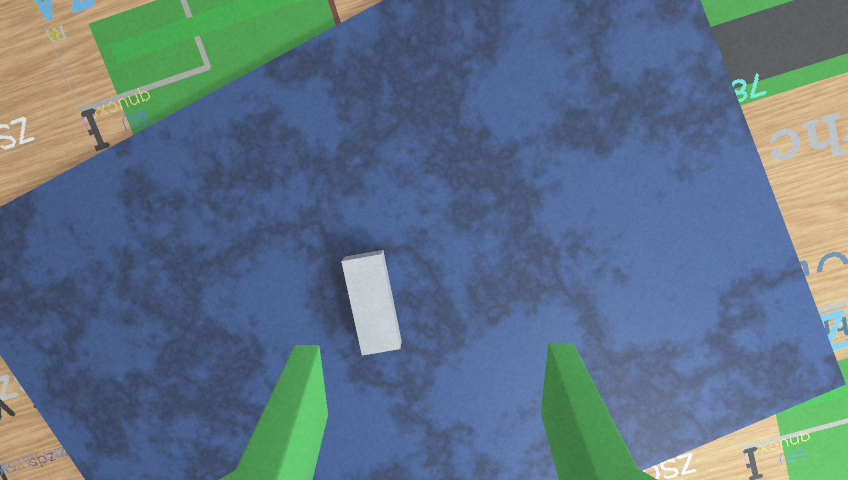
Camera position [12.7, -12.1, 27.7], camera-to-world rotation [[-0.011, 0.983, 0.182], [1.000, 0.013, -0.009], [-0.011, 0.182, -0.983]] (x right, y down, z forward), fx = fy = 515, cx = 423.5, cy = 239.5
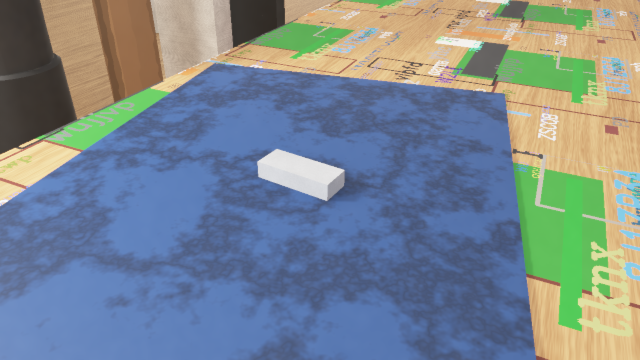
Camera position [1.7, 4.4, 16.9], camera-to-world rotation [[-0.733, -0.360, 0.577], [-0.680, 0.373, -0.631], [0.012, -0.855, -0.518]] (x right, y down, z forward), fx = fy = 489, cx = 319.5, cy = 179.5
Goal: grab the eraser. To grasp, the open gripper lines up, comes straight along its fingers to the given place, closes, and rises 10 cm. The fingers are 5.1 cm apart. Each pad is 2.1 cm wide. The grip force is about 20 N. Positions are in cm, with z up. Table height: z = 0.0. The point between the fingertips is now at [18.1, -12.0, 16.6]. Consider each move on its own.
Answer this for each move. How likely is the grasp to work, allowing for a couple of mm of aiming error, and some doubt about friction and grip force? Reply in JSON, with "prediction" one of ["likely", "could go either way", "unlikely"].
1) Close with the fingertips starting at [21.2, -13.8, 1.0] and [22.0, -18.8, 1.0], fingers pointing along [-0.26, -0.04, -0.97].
{"prediction": "likely"}
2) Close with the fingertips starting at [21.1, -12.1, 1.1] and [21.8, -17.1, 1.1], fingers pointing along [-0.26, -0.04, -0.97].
{"prediction": "likely"}
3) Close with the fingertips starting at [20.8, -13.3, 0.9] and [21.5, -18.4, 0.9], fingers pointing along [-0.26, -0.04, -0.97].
{"prediction": "likely"}
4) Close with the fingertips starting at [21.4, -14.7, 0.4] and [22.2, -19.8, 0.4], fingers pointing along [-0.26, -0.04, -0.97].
{"prediction": "unlikely"}
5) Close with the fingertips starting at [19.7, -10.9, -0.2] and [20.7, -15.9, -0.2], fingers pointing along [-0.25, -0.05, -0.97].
{"prediction": "unlikely"}
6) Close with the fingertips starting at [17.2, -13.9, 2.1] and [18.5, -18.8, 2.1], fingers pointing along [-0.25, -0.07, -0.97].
{"prediction": "unlikely"}
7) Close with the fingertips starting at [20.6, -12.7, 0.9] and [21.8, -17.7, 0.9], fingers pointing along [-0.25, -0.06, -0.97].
{"prediction": "likely"}
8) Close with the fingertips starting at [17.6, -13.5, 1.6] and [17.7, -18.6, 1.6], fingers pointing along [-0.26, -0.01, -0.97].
{"prediction": "unlikely"}
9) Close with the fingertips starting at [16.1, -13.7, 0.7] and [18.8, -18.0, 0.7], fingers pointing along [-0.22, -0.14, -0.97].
{"prediction": "unlikely"}
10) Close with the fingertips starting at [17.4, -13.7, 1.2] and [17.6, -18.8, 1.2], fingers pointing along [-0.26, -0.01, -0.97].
{"prediction": "unlikely"}
